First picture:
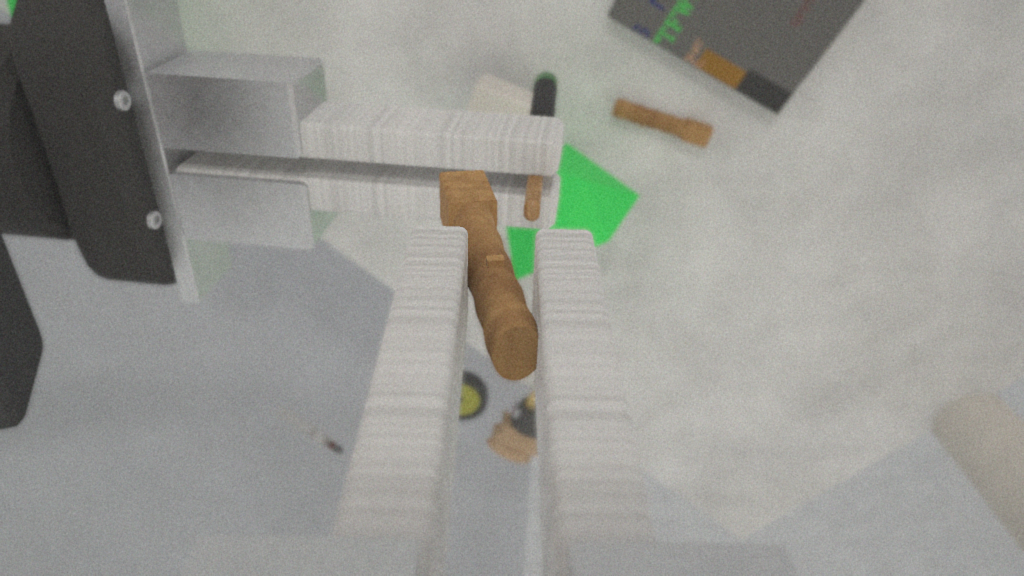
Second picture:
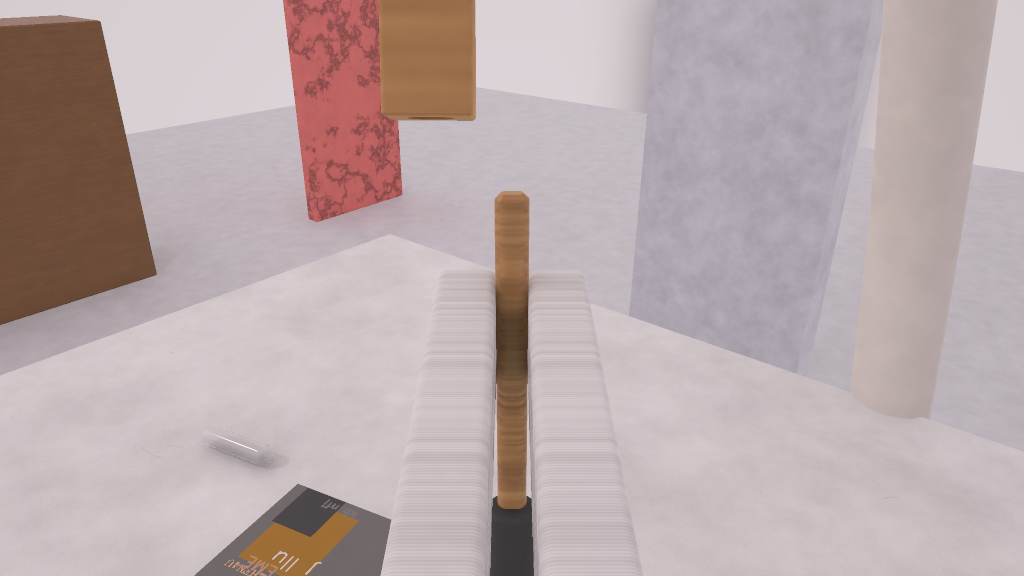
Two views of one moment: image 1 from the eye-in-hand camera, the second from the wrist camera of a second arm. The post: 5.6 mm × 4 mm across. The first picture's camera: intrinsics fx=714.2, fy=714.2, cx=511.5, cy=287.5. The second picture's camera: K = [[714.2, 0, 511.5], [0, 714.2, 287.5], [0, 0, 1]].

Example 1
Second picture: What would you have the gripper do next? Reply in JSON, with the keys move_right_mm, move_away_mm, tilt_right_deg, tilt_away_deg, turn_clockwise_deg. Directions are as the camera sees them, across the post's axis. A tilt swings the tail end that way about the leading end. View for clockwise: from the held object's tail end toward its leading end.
{"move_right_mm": 11.4, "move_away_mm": 14.3, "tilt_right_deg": -1, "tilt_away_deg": -16, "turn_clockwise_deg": 0}
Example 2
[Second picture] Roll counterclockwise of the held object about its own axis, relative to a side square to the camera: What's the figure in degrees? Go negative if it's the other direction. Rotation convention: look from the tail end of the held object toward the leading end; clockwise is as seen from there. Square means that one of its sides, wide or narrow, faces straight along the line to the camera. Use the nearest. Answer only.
-6
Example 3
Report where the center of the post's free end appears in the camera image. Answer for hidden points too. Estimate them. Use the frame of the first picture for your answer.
(531,212)
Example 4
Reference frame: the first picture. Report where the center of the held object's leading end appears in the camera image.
(461,194)
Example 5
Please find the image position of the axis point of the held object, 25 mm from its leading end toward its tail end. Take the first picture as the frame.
(481,250)
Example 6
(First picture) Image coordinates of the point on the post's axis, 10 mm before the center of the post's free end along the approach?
(529,231)
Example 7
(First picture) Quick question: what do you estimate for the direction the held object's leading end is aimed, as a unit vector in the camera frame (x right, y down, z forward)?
[-0.20, -0.53, 0.82]
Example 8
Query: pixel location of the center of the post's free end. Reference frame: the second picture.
(512,192)
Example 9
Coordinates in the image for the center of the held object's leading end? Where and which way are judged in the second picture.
(430,118)
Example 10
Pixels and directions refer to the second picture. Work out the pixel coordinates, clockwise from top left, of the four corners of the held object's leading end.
(380,115), (472,115), (476,121), (393,120)
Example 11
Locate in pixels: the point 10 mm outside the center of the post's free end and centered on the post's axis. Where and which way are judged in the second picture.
(512,129)
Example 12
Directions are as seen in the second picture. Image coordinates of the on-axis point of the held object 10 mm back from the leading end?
(429,38)
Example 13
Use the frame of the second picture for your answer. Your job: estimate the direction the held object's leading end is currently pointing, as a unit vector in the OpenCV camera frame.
[-0.01, 0.99, 0.16]
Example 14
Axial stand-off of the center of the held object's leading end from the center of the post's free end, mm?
15 mm
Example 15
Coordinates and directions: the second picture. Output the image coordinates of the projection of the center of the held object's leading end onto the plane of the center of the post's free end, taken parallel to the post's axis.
(435,225)
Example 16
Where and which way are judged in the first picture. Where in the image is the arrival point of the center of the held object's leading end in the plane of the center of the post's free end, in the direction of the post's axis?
(470,168)
